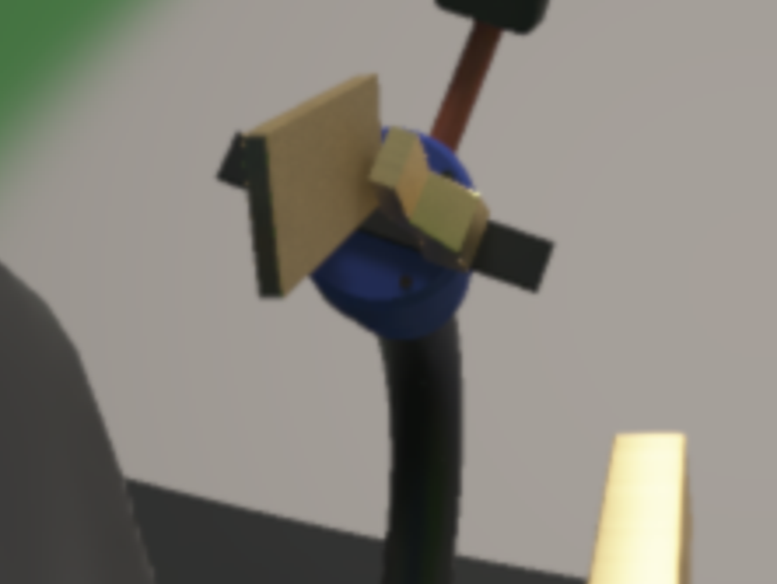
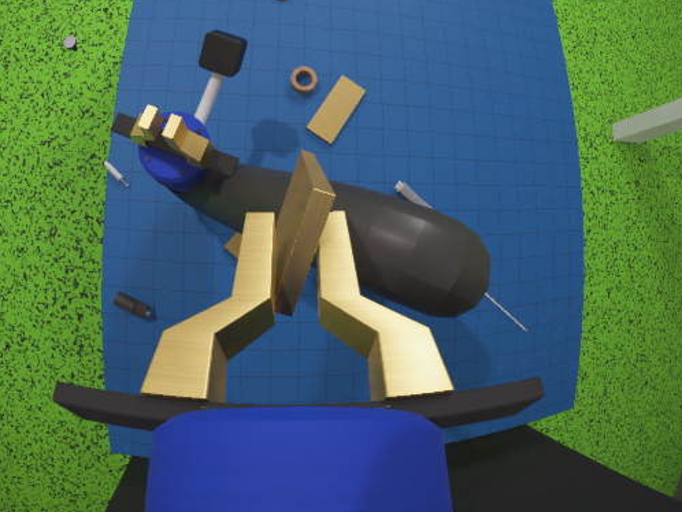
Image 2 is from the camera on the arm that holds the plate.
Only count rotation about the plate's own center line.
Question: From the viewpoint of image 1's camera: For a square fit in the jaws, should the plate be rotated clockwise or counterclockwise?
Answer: Clockwise

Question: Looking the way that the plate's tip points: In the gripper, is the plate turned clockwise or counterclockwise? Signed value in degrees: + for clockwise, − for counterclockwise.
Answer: 19

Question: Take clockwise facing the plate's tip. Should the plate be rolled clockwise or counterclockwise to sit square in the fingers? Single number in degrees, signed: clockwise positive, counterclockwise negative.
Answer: 19
